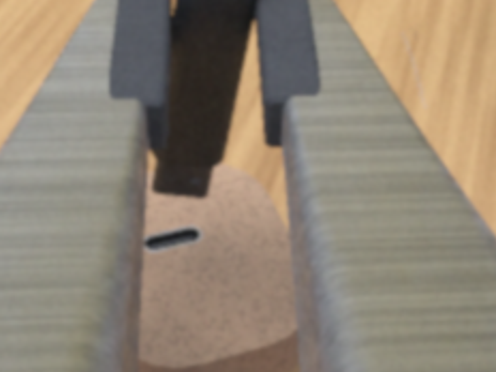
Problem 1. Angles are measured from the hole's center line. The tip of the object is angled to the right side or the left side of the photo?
It is angled to the left side.
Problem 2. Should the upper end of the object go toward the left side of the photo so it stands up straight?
Yes
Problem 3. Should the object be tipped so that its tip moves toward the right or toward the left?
Its tip should move toward the right.
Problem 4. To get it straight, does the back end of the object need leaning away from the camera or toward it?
Toward the camera
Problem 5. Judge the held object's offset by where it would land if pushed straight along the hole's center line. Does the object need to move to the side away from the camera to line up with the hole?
Yes
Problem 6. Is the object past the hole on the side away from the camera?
No
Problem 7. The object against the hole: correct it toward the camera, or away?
away
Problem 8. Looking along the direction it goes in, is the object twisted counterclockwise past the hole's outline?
No.
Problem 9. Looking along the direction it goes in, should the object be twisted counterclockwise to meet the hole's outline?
Yes.
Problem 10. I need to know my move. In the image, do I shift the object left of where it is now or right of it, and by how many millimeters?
Left of it, 0.7 mm
